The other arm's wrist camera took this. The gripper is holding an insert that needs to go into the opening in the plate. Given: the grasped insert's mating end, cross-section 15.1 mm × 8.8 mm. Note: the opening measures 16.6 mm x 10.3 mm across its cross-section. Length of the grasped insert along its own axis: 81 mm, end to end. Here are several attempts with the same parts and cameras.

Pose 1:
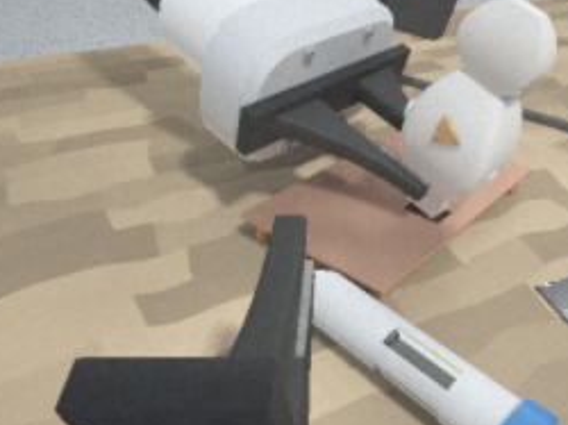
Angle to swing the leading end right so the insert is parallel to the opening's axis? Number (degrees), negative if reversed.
17.1
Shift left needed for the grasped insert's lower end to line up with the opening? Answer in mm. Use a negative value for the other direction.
-2
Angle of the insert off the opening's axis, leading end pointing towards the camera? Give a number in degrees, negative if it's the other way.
-7.3
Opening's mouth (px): (427, 210)
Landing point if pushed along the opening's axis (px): (423, 208)
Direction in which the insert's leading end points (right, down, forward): [-0.32, 0.64, 0.70]
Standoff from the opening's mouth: 3 mm

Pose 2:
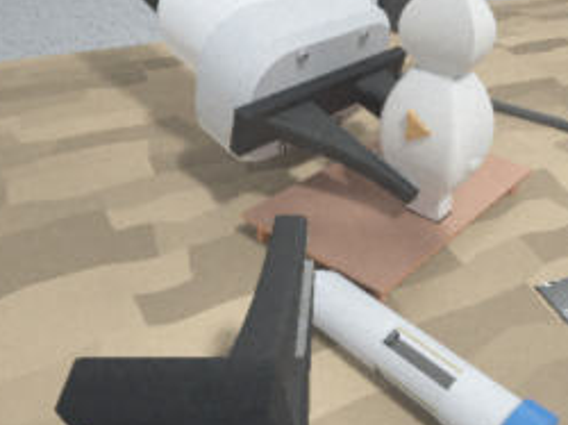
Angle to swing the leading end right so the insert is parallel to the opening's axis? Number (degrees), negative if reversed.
0.0
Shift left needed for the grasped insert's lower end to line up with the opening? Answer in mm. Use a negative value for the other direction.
0
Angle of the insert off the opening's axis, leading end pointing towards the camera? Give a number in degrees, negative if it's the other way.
0.0
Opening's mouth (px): (427, 210)
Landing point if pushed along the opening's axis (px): (427, 210)
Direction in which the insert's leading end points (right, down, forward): [-0.04, 0.79, 0.62]
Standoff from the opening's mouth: 0 mm

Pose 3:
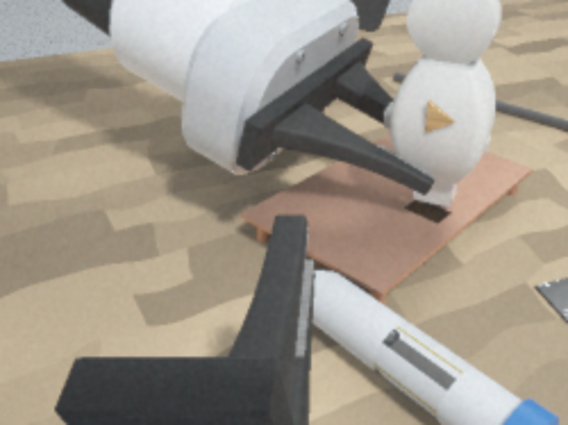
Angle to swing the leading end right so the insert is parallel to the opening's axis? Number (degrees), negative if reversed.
0.0
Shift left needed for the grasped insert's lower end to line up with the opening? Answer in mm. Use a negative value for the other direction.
2
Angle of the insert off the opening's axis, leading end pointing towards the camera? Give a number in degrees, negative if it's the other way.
0.0
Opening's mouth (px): (427, 210)
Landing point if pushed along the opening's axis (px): (433, 202)
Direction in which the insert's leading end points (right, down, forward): [-0.04, 0.79, 0.62]
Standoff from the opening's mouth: 2 mm

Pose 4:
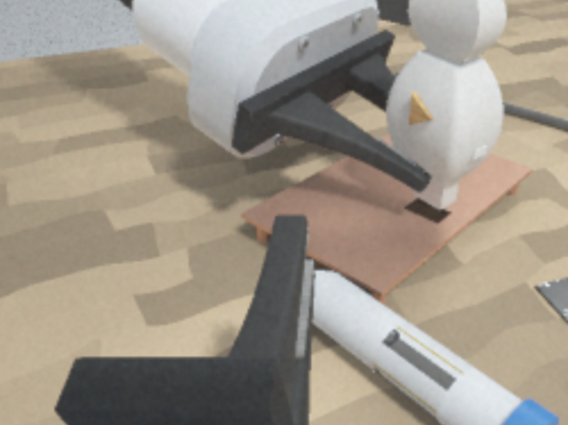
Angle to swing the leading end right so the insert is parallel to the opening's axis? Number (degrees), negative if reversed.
0.5
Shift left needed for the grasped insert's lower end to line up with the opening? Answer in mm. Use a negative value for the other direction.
2
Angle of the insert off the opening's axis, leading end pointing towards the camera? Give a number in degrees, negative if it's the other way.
-1.1
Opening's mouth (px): (427, 210)
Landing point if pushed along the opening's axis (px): (432, 210)
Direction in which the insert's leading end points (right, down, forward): [-0.05, 0.77, 0.63]
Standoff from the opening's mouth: 6 mm

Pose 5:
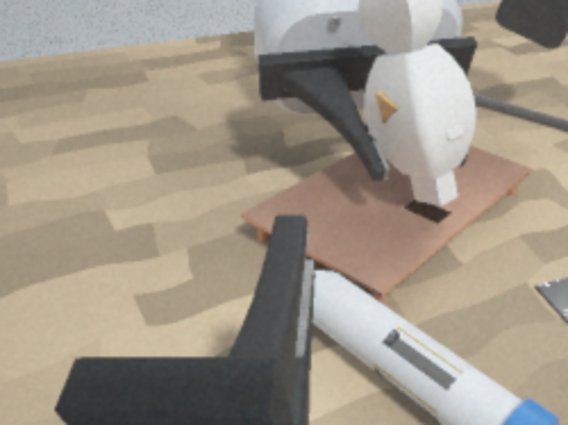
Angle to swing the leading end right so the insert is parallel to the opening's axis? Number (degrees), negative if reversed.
-16.6
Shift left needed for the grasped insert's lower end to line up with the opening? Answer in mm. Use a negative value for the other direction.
3
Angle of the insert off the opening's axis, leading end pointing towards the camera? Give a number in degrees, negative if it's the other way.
10.6
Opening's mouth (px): (427, 210)
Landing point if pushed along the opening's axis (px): (434, 213)
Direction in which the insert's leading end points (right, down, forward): [0.22, 0.88, 0.42]
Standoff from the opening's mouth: 7 mm

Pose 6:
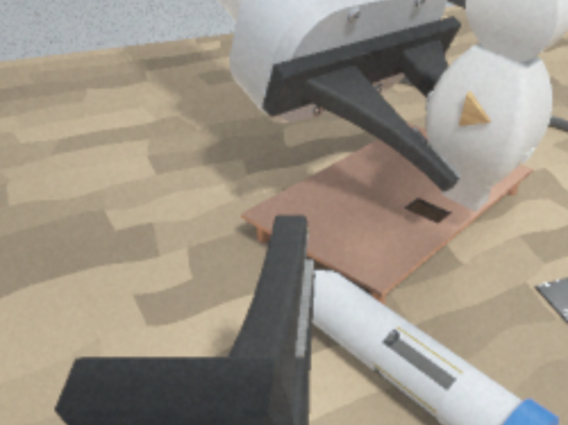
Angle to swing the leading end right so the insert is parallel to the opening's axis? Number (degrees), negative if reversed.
6.3
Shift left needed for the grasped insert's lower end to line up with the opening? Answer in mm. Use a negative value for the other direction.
13
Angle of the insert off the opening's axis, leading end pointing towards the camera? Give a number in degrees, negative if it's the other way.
-2.9
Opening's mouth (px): (427, 210)
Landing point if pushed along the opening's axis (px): (460, 224)
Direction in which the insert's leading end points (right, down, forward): [-0.14, 0.74, 0.66]
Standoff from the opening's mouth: 12 mm

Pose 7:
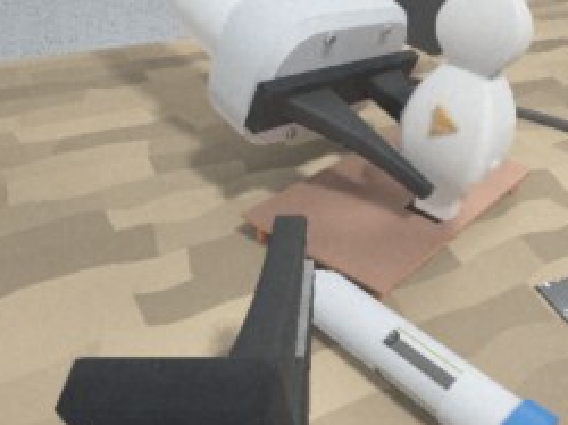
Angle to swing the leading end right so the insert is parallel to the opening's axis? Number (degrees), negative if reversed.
7.3
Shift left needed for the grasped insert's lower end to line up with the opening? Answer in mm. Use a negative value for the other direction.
3
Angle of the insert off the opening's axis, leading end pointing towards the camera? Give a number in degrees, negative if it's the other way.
4.2
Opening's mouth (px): (427, 210)
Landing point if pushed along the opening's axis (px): (435, 213)
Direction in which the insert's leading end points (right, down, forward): [-0.18, 0.81, 0.56]
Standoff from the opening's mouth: 1 mm

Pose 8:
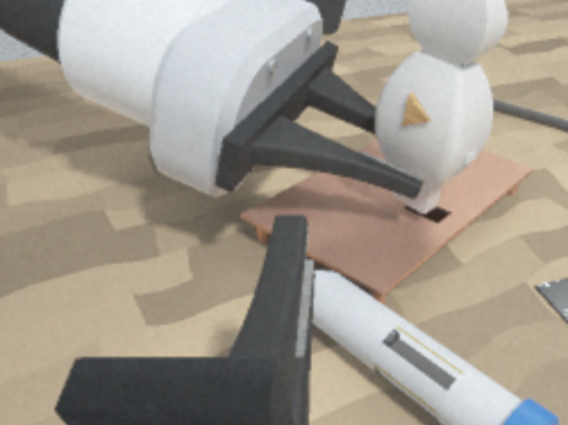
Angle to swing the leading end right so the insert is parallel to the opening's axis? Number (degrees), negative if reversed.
6.6
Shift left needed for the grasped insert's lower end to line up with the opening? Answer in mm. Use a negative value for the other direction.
-5
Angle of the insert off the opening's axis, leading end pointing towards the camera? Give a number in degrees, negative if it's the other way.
1.6
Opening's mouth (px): (427, 210)
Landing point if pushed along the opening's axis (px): (413, 214)
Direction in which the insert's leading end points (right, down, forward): [-0.16, 0.79, 0.60]
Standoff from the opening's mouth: 6 mm
